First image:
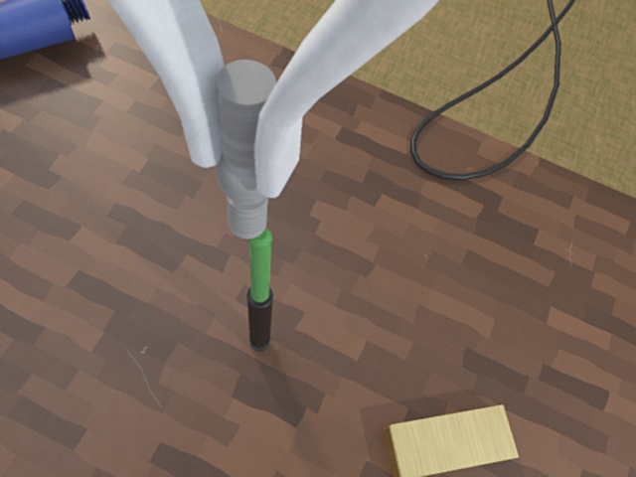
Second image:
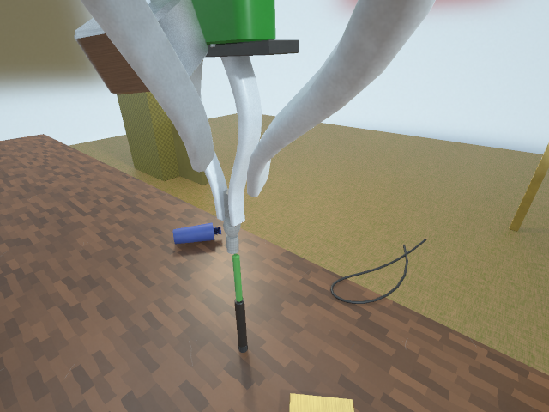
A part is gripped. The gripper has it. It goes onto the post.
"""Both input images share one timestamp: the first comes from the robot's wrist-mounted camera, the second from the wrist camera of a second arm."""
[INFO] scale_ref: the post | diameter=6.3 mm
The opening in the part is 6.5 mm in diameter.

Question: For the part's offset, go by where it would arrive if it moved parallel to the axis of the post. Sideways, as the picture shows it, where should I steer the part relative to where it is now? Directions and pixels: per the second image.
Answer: Further right
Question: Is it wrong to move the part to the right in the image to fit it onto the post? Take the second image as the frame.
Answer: No
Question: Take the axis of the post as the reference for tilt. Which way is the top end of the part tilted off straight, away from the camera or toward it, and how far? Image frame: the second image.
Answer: Away from the camera, 3 degrees
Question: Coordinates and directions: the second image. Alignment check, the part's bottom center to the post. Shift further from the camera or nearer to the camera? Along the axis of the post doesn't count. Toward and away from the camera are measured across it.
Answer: Nearer
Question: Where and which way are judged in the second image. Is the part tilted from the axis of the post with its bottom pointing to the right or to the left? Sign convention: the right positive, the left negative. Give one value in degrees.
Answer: -2
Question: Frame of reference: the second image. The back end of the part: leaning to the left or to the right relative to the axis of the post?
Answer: Right
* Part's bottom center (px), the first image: (247, 222)
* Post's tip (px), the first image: (260, 234)
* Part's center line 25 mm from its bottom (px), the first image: (247, 170)
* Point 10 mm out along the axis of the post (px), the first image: (260, 218)
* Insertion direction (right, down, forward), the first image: [-0.10, 0.41, 0.91]
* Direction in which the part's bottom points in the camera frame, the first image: [-0.11, 0.46, 0.88]
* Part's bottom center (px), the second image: (232, 250)
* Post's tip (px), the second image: (235, 254)
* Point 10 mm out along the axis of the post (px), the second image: (235, 245)
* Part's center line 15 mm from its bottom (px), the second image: (232, 235)
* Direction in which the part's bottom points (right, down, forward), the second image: [-0.02, 0.90, 0.44]
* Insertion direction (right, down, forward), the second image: [0.01, 0.88, 0.48]
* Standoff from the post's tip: 1 mm
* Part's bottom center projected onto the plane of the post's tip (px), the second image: (233, 252)
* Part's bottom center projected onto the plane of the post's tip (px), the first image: (247, 224)
